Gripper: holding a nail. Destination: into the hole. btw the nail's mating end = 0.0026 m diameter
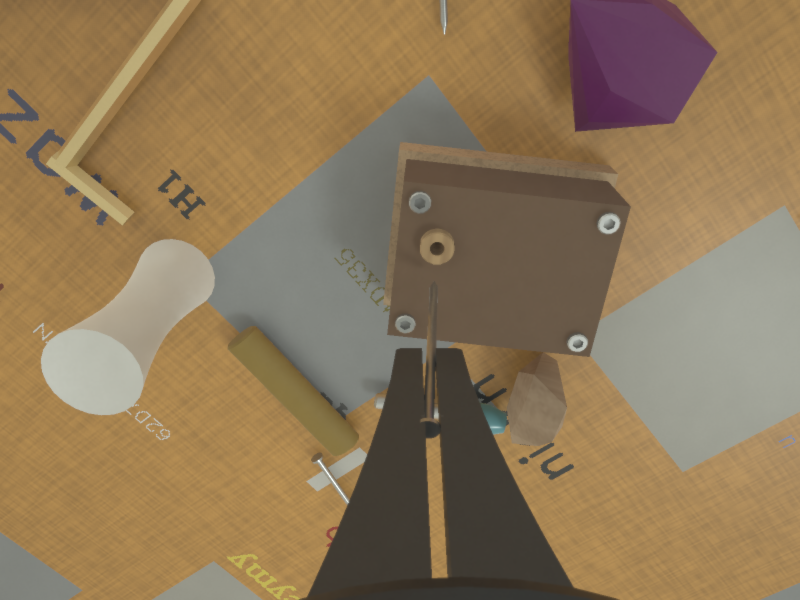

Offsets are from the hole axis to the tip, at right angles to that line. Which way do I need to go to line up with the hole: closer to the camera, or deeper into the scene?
Closer to the camera.

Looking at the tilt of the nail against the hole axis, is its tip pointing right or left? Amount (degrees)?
Right, 2°

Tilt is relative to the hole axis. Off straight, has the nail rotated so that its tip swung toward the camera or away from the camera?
Toward the camera

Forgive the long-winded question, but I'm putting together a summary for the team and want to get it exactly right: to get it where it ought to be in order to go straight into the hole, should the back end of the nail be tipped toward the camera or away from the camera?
Toward

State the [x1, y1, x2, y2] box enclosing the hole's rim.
[429, 242, 444, 255]

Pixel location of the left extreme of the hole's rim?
[429, 249]

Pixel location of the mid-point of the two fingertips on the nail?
[428, 353]

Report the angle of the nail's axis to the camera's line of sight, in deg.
33°

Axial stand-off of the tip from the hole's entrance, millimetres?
1.5 mm

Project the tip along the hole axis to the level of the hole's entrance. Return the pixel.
[434, 279]

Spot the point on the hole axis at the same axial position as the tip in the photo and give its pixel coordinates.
[437, 251]
